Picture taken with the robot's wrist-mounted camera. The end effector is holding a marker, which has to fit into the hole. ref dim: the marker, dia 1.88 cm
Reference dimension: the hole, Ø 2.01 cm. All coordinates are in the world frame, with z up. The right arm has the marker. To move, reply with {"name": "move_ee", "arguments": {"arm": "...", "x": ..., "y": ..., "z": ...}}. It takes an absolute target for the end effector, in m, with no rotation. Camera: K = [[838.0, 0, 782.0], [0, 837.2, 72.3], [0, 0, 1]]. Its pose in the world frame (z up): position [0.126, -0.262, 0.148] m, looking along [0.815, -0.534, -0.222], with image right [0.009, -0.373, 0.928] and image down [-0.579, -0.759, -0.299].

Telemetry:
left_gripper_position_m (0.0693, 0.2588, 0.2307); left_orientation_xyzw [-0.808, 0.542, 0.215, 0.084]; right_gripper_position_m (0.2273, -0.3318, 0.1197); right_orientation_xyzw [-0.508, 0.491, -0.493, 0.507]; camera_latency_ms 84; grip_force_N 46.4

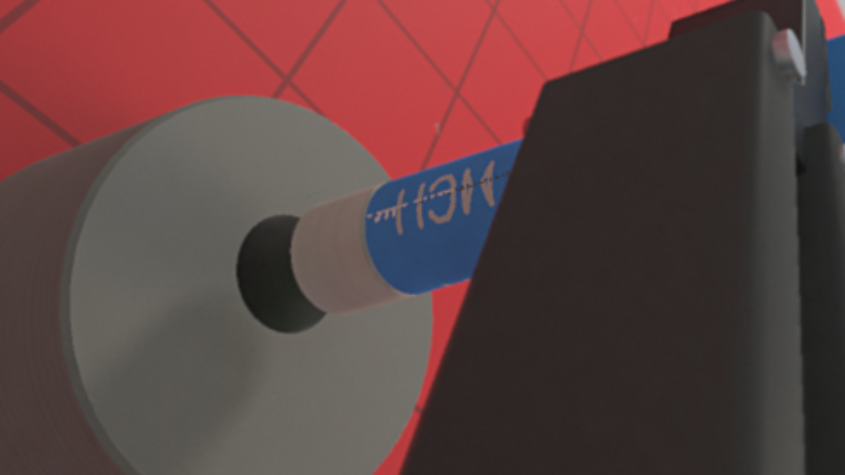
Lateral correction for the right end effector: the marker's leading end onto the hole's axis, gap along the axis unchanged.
{"name": "move_ee", "arguments": {"arm": "right", "x": 0.2278, "y": -0.3322, "z": 0.1197}}
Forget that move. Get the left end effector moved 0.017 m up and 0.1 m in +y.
{"name": "move_ee", "arguments": {"arm": "left", "x": 0.0693, "y": 0.3588, "z": 0.2477}}
